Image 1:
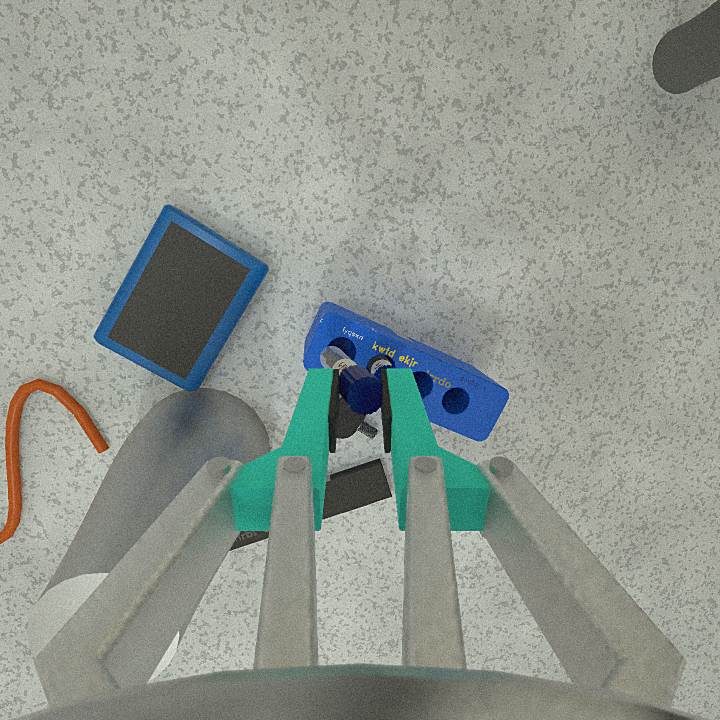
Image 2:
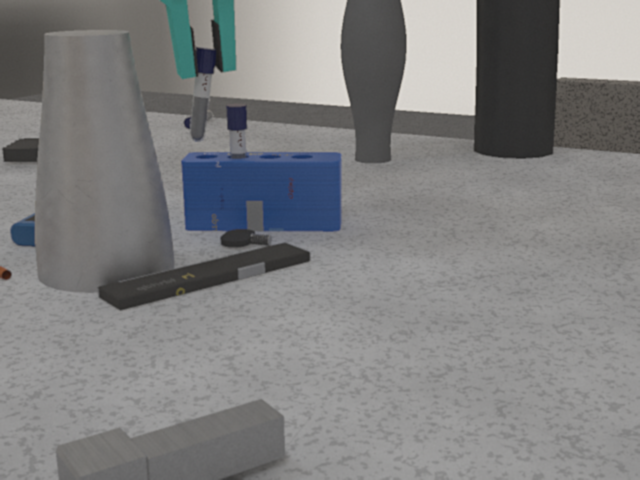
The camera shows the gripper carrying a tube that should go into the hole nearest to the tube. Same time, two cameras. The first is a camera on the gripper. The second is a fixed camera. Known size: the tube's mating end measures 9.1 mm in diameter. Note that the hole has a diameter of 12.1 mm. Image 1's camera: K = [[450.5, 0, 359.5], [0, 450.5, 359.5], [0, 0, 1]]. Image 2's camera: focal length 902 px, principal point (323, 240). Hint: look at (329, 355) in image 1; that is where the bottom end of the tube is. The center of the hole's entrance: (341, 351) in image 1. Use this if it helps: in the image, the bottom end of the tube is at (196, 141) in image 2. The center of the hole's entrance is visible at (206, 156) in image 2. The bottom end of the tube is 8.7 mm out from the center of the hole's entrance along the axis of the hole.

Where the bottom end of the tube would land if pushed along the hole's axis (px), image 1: (328, 350)
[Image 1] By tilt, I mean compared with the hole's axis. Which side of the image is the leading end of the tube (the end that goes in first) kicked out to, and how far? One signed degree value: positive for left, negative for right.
9°
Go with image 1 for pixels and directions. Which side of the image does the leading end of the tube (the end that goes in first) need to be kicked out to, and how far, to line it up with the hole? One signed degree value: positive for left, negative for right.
-9°
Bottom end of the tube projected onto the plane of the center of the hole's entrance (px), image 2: (197, 157)
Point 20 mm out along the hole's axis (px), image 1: (345, 363)
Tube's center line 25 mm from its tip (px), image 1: (344, 371)
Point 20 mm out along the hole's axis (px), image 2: (204, 121)
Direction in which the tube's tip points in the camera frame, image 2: [-0.14, 0.96, 0.24]
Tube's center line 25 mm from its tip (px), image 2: (201, 97)
